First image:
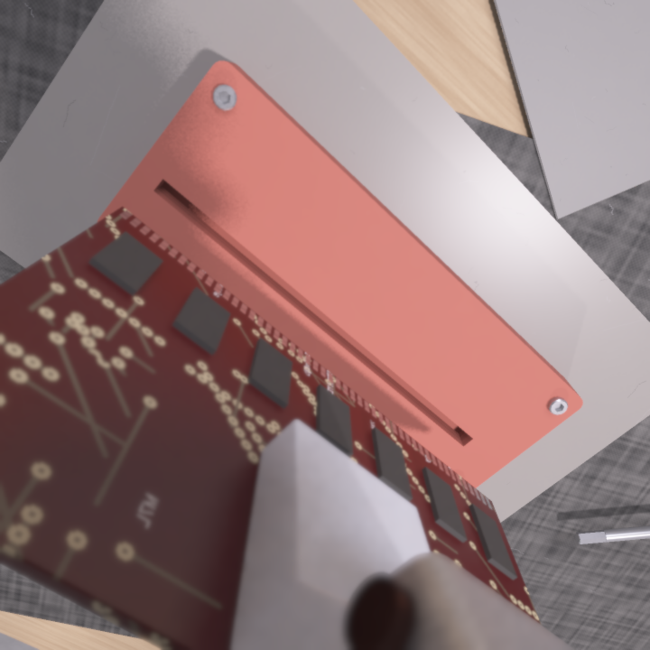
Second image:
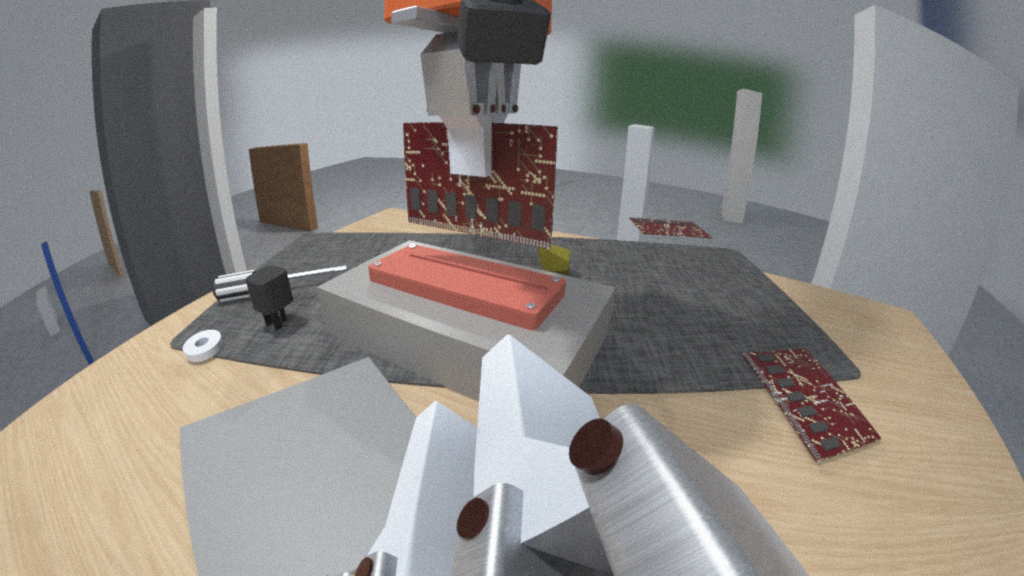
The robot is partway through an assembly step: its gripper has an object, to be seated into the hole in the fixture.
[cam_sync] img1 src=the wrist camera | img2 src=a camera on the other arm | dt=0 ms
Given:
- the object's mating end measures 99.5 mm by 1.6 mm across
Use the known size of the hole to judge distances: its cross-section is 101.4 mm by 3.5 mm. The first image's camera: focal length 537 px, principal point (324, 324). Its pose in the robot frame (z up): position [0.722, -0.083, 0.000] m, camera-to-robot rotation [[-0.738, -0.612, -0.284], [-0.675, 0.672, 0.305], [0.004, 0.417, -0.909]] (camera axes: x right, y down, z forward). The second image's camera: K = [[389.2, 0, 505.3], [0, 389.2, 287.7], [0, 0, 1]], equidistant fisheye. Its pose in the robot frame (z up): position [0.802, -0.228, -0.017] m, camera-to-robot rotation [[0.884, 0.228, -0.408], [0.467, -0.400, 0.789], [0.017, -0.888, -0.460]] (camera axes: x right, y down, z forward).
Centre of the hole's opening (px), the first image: (330, 328)
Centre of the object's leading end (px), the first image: (328, 375)
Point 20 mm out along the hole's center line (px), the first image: (331, 368)
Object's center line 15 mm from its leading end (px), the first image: (329, 417)
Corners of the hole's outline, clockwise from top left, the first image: (166, 181), (471, 437), (461, 444), (156, 193)
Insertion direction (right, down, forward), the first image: [0.00, -0.42, 0.91]
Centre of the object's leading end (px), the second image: (472, 233)
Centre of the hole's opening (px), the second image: (471, 270)
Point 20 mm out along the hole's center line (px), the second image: (471, 239)
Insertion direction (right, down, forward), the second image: [-0.02, 0.89, 0.46]
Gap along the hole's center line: 24.0 mm
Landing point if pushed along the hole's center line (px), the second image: (473, 270)
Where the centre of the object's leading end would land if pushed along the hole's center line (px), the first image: (327, 325)
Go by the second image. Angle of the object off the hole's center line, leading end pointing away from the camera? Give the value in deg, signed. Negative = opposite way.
0
